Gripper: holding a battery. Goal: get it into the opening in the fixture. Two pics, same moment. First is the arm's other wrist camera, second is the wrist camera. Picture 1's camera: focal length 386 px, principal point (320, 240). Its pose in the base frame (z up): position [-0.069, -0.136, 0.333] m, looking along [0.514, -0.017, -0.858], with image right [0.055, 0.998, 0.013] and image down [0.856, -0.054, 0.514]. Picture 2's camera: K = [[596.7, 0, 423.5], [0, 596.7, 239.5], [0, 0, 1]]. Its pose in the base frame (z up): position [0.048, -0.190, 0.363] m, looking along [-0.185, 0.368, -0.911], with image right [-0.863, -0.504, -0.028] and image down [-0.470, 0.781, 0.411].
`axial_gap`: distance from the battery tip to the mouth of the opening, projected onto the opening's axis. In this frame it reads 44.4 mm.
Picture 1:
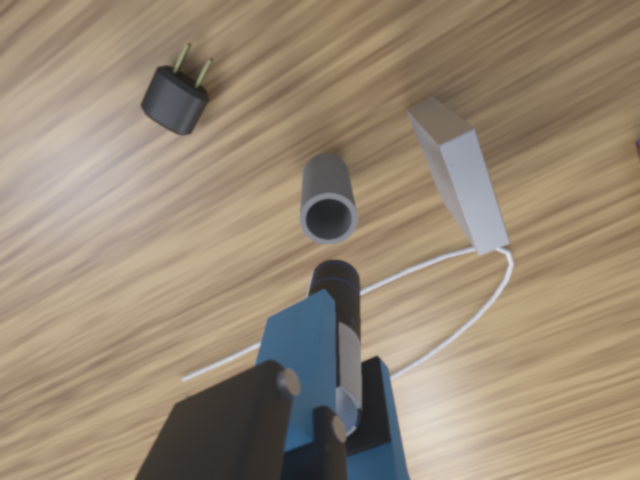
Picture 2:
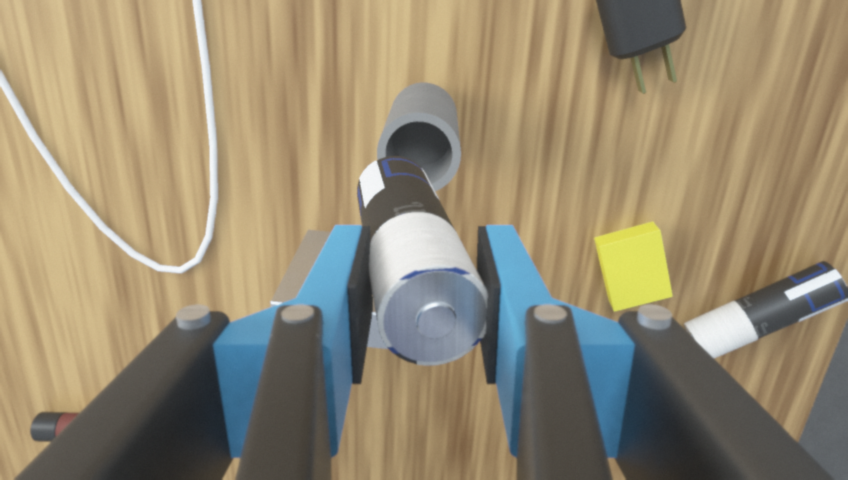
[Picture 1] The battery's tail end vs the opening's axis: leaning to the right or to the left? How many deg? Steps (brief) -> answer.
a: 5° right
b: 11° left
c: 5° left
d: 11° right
Tip at (335, 281)
10 mm back along its center line: (333, 293)
If it were straight, that would be at (336, 296)
The difference has a component of 2.3 px to the left
At about 2.51 px/mm, that's 2.3 / 2.51 = 0.9 mm
Its tail end leans asin(0.9 / 10) = 5° that way, so its tip points to the right
Answer: c

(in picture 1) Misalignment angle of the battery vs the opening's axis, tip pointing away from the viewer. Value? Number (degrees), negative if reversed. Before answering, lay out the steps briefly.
Tip at (335, 281)
10 mm back along its center line: (333, 293)
If it were straight, that would be at (336, 296)
The difference has a component of 3.1 px toward the viewer
At about 1.97 px/mm, that's 3.1 / 1.97 = 1.6 mm
Its tail end leans asin(1.6 / 10) = 9° that way, so its tip points away from the viewer
Answer: 9

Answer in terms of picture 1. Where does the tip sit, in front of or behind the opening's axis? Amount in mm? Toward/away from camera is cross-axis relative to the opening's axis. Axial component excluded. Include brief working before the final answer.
Picture 1: tip at (335, 281), opening at (328, 219)
Picture 2: tip at (393, 191), opening at (418, 154)
Let g be the gap along the axis, d the offset away from picture 1's camera, and s the offset to the right in picture 1
s ≈ 1.0 mm
In picture 1 it looks 26.0 mm out along the axis: 0.47 g + 0.88 d = 26.0
In picture 2 it looks -5.9 mm across the axis (right is positive): -0.93 d - 0.37 s = -5.9
Solving: g = 44.2 mm, d = 5.9 mm
Answer: 5.9 mm behind
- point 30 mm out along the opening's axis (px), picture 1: (330, 251)
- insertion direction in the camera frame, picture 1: [-0.01, -0.51, 0.86]
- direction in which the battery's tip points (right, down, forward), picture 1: [0.09, -0.38, 0.92]
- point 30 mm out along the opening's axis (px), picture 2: (415, 181)
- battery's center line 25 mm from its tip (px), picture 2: (404, 224)
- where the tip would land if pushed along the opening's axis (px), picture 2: (402, 148)
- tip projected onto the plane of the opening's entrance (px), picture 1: (331, 229)
